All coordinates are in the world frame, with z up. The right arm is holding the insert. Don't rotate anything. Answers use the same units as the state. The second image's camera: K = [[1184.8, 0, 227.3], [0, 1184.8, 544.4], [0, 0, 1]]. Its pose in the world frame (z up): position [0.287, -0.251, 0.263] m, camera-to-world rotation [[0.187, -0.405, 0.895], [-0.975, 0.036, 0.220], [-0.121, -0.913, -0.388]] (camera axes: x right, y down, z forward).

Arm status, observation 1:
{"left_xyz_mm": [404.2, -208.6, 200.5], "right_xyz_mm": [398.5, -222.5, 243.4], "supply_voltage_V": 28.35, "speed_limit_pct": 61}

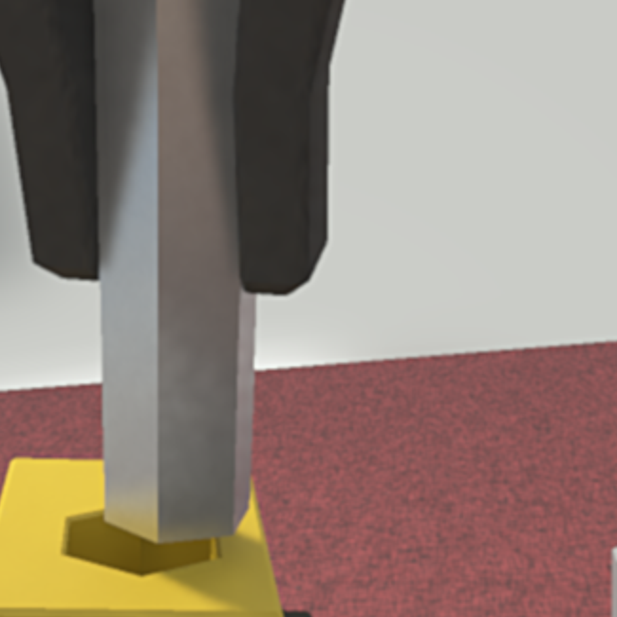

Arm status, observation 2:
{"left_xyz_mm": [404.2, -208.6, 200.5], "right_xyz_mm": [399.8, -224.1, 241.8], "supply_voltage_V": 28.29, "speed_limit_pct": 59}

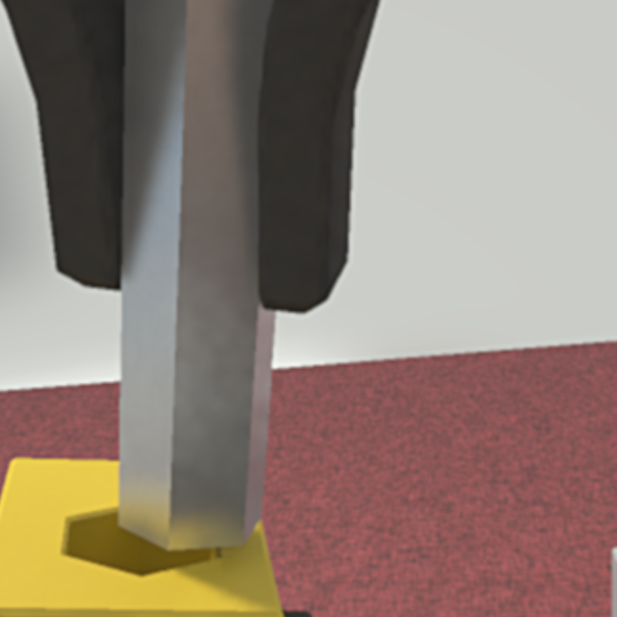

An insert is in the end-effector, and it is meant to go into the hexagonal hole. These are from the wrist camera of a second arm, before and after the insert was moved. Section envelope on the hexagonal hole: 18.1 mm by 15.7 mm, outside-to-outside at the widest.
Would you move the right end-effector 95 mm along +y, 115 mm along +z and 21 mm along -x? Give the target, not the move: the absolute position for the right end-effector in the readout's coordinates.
[378.8, -129.1, 356.8]
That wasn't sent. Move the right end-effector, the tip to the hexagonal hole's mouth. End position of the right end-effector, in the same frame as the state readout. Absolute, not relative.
[398.5, -218.8, 240.8]
